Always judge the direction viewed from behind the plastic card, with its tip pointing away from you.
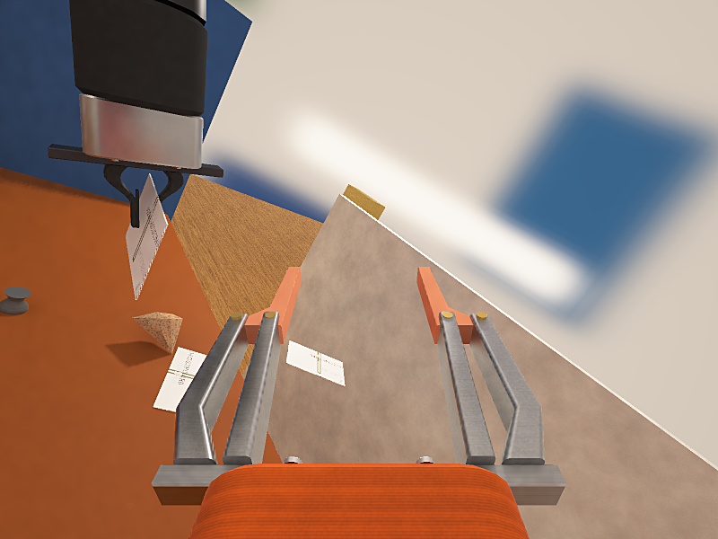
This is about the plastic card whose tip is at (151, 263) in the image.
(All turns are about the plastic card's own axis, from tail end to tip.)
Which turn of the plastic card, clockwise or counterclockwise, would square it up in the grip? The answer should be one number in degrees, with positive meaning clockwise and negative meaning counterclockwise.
17

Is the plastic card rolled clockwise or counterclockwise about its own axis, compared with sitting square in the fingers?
counterclockwise
